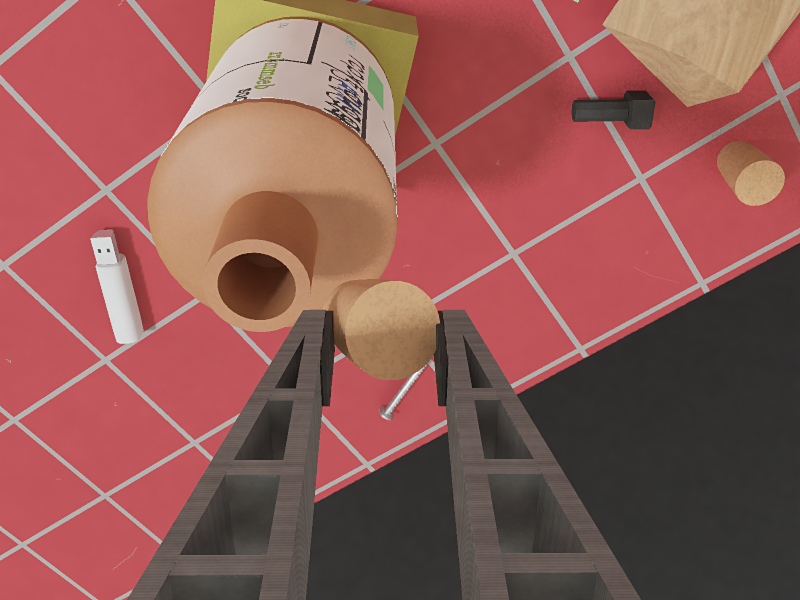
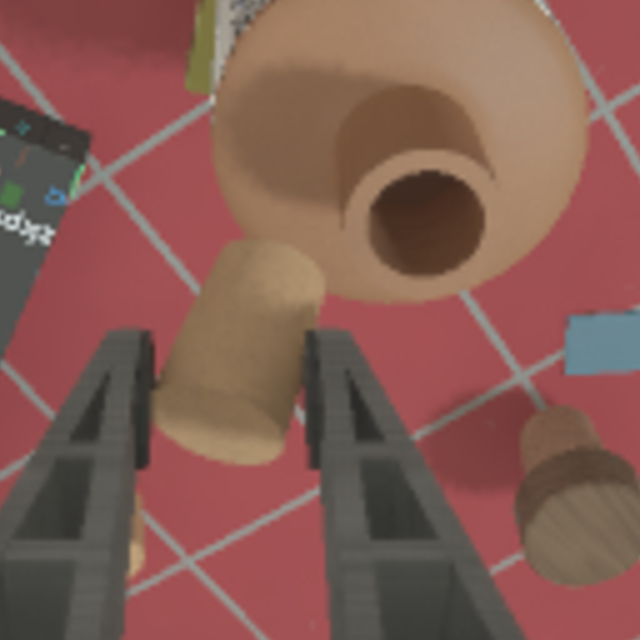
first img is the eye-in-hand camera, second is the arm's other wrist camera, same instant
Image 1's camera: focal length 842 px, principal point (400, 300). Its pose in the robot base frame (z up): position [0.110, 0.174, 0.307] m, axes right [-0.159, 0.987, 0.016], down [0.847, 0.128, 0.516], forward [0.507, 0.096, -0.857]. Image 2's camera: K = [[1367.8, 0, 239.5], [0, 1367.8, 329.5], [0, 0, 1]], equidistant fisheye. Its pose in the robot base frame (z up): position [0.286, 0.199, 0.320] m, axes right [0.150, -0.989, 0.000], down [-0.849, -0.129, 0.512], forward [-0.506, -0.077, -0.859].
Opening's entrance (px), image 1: (256, 287)
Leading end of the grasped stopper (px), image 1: (356, 315)
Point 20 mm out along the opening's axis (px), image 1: (243, 338)
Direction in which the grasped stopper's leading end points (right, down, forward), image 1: [-0.32, -0.09, 0.94]
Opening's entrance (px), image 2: (426, 225)
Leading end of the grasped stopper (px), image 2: (271, 274)
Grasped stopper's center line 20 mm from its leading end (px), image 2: (225, 397)
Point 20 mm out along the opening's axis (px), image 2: (444, 294)
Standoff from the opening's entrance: 13.1 mm
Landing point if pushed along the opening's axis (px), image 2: (269, 229)
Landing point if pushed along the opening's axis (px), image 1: (358, 283)
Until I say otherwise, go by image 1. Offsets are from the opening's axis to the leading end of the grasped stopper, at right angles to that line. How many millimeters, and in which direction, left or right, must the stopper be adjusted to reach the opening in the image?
21.7 mm, left
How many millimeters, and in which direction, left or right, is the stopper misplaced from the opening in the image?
21.7 mm, right
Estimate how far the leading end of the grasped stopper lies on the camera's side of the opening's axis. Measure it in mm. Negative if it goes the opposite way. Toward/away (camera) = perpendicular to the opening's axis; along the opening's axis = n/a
4.8
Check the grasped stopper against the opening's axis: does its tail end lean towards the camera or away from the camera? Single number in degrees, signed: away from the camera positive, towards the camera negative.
-27.9
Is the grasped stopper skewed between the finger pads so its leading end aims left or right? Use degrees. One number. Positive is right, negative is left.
-17.5
